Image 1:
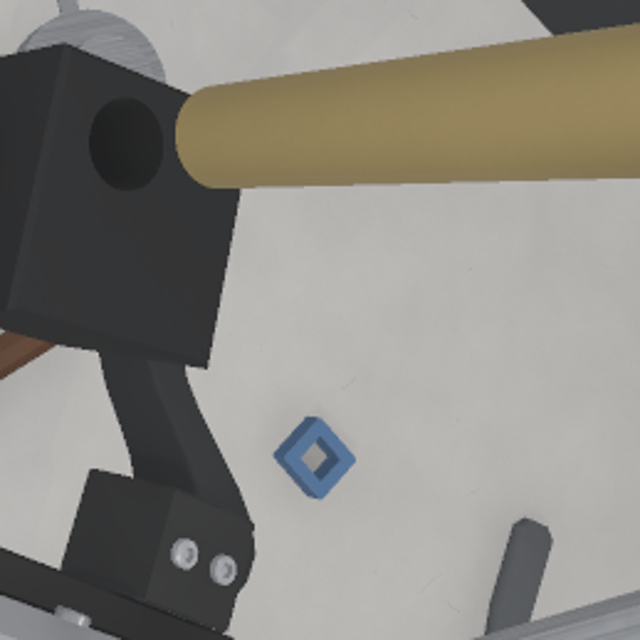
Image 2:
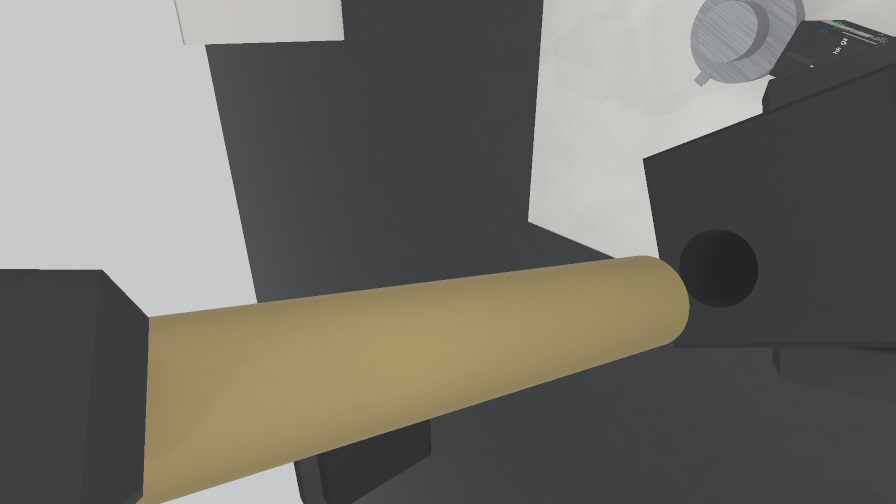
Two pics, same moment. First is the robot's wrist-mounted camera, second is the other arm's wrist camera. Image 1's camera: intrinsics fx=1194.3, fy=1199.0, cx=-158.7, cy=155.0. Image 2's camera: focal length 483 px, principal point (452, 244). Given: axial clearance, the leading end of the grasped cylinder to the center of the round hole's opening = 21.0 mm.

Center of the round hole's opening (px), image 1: (127, 144)
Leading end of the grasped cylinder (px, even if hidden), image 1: (214, 137)
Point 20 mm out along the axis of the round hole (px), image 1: (234, 135)
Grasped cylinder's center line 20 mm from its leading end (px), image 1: (343, 126)
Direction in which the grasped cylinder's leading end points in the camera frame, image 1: [-0.38, 0.04, 0.92]
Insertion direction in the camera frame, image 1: [-0.44, 0.05, 0.90]
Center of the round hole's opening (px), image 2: (716, 268)
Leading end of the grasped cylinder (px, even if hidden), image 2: (647, 300)
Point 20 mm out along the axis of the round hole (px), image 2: (638, 272)
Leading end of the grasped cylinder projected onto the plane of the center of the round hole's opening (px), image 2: (729, 291)
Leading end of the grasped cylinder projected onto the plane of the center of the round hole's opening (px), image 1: (102, 146)
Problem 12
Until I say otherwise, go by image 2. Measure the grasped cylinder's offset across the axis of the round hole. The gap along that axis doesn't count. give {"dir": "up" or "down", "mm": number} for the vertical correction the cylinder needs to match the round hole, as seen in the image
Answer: {"dir": "up", "mm": 4}
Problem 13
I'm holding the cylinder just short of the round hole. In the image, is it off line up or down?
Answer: down
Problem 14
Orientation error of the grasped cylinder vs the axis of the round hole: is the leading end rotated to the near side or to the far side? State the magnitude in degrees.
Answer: Far side, 1°
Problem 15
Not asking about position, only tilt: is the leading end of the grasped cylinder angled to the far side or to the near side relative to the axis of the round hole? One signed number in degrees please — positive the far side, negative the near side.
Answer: 1
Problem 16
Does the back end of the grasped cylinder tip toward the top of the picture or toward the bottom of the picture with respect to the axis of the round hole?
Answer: Down
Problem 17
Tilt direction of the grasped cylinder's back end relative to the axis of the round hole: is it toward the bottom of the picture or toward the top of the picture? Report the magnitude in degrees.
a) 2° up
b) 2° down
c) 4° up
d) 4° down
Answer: d
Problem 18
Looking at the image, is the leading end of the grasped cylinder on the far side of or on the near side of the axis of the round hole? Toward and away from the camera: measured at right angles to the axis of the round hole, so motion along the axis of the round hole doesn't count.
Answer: Near side
